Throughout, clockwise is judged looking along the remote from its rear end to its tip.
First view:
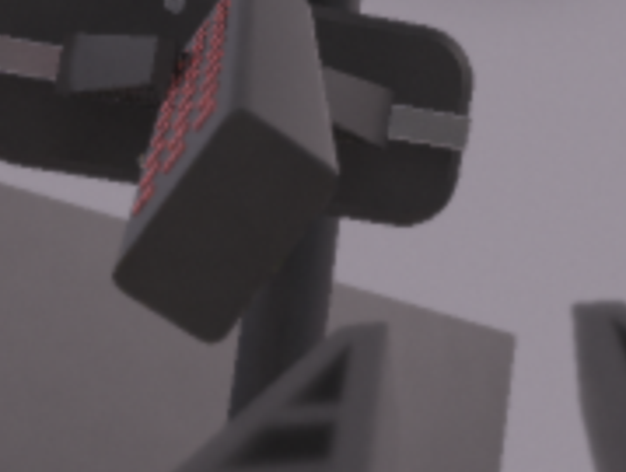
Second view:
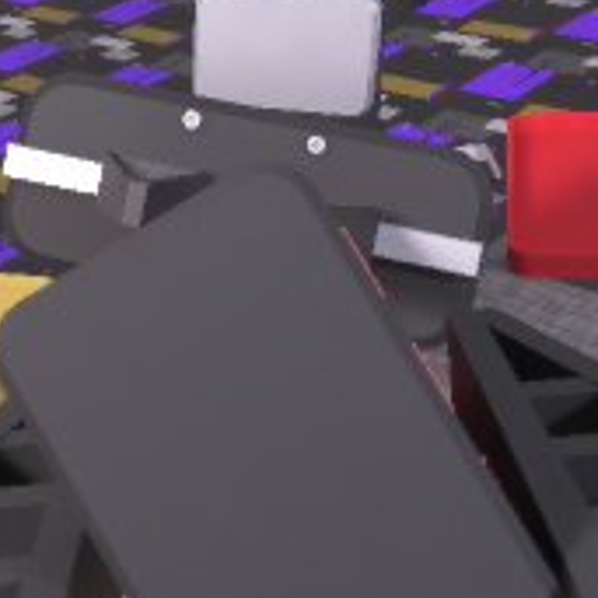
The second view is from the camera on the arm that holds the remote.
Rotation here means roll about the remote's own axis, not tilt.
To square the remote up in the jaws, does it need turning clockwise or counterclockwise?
clockwise
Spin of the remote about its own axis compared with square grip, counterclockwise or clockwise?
counterclockwise
